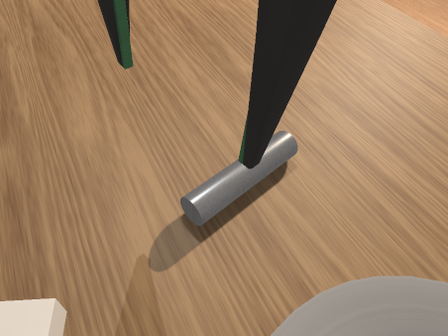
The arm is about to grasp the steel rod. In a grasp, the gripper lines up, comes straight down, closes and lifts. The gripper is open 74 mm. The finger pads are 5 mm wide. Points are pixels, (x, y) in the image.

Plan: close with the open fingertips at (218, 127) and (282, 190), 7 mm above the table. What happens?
It's held firmly, and lifts cleanly.
